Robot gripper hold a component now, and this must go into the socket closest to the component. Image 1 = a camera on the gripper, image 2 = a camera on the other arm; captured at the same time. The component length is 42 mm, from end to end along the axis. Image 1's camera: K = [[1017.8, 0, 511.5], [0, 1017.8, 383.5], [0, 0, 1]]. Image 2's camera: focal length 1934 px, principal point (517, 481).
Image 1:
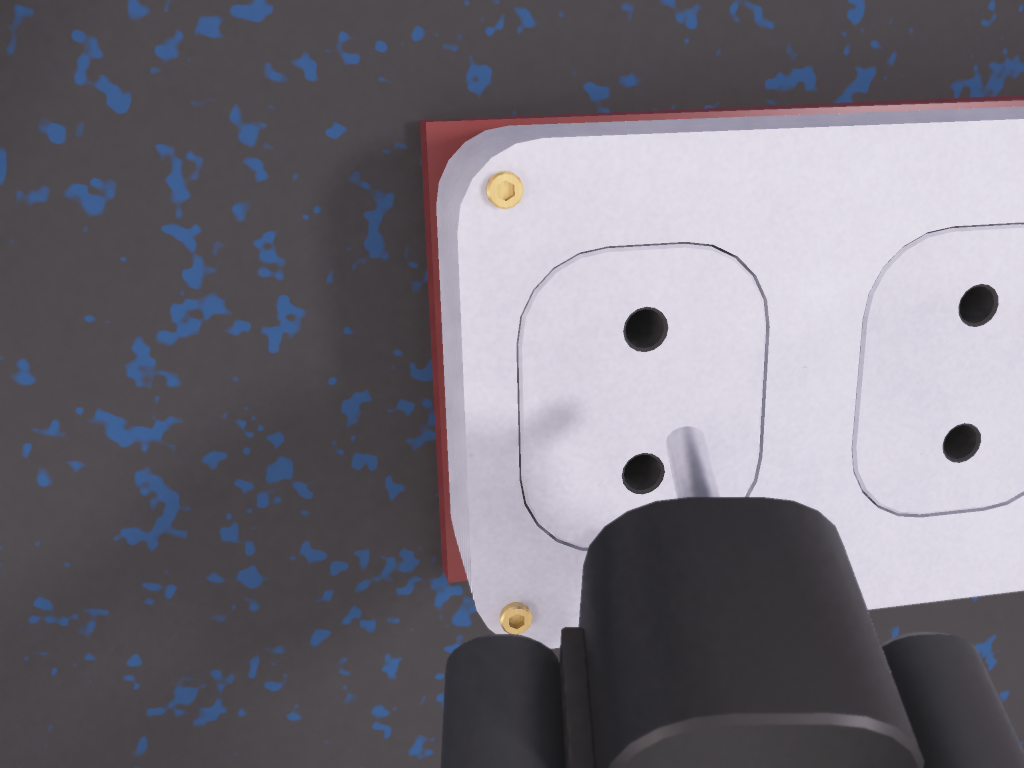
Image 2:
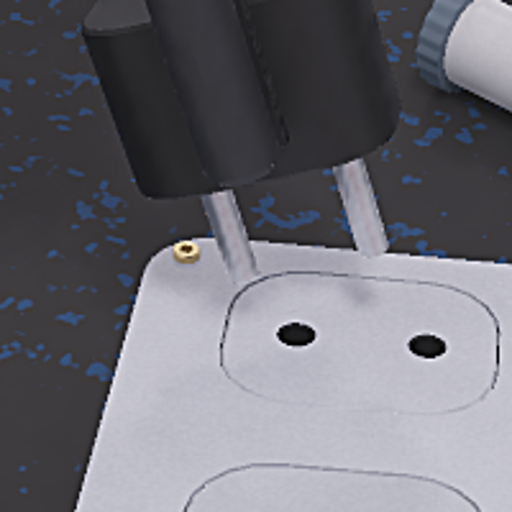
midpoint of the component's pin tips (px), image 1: (675, 501)
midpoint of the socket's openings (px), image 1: (644, 403)
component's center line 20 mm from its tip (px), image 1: (703, 640)
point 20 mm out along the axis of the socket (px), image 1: (701, 463)
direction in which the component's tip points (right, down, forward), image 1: [-0.01, -0.60, 0.80]
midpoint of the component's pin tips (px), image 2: (309, 265)
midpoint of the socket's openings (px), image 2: (362, 340)
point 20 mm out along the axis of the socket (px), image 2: (368, 225)
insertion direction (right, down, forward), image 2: [-0.09, 0.75, 0.66]
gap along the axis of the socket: 12 mm
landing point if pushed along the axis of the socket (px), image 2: (307, 335)
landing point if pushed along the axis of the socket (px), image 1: (643, 461)
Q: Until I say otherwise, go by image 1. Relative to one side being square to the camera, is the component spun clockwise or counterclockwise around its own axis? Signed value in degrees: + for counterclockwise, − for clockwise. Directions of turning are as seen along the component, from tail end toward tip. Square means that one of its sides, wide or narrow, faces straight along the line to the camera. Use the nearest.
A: -14
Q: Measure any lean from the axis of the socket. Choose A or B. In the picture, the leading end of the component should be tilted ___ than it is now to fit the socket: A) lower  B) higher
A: A
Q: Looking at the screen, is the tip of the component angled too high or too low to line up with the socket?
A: Too high
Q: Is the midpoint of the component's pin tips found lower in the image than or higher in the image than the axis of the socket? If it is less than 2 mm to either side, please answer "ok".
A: lower
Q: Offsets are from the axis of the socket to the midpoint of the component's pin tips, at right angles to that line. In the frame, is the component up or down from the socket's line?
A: It's down from the line in the frame.
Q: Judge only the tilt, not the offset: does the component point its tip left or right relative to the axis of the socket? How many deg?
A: 9° right
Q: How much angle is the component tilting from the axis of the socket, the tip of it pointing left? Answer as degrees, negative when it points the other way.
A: -9
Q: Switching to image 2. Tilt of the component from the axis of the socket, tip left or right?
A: right
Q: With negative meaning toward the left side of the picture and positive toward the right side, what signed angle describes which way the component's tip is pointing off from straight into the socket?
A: +18°
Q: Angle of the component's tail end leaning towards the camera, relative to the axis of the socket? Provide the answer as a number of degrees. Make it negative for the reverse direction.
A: -11
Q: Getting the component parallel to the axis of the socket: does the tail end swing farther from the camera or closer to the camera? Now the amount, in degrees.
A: 11° closer
